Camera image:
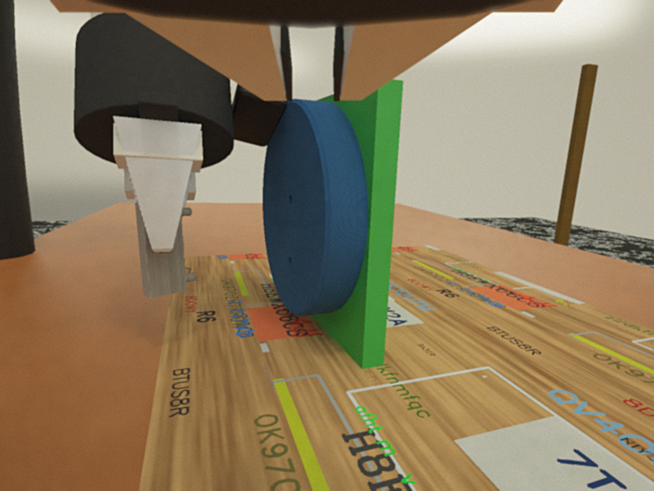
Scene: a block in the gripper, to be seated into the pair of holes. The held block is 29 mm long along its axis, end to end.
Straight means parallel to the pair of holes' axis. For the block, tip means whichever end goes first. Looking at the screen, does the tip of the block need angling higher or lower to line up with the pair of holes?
Lower

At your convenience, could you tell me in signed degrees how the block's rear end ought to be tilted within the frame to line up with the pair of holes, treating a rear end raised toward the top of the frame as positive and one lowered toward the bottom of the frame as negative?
+4.1°

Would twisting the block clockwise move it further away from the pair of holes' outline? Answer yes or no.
No

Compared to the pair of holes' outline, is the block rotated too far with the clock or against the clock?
against

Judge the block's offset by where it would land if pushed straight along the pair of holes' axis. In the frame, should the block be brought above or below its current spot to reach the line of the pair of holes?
Above

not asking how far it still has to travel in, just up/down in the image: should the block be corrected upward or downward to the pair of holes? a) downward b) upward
b

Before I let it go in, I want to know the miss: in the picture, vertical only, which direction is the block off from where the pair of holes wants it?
Down

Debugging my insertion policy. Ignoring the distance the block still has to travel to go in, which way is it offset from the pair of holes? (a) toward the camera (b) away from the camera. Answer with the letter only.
b

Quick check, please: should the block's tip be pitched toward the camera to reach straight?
Yes

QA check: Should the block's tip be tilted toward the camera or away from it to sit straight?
The tip should be tilted 23.2° toward the camera.

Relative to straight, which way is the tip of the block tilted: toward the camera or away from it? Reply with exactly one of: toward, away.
away

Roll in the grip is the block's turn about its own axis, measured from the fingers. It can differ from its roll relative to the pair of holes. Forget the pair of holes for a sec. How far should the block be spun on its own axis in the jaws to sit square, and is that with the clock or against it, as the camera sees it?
22.1 degrees against the clock
